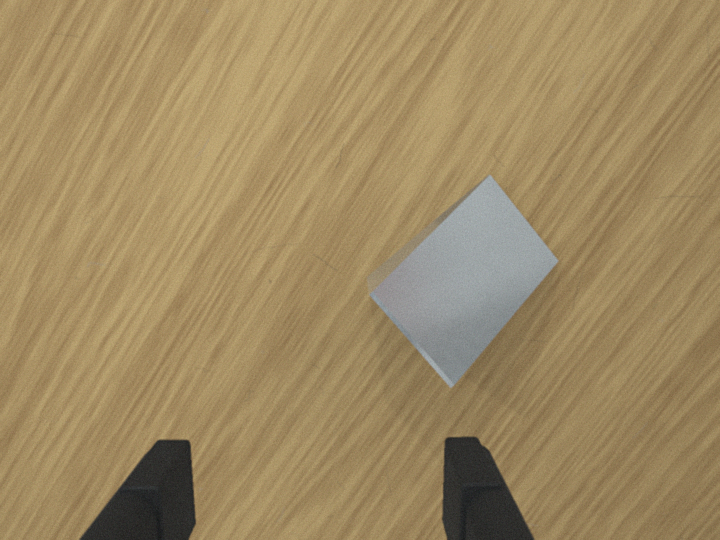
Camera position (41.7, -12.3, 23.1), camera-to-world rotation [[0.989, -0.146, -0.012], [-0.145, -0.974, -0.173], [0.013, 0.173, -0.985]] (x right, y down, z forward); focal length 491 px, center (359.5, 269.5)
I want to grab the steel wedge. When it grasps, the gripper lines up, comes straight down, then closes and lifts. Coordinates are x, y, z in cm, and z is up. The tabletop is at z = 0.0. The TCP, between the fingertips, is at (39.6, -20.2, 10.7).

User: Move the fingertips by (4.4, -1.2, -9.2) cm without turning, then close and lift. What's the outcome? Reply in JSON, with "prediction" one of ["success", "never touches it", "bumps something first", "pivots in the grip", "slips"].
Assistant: {"prediction": "slips"}

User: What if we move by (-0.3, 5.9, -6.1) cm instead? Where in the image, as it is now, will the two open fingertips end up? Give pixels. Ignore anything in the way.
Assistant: (205, 247) and (388, 247)

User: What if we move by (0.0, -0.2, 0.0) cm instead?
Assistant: (195, 488) and (443, 485)

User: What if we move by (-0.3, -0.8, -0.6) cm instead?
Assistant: (197, 495) and (433, 493)

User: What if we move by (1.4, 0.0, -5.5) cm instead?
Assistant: (274, 392) and (452, 391)

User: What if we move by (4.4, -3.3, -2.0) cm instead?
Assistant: (367, 516) and (577, 514)

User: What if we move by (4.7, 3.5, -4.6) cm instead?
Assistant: (345, 299) and (538, 298)

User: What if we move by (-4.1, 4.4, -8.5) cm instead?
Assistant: (142, 286) and (302, 285)
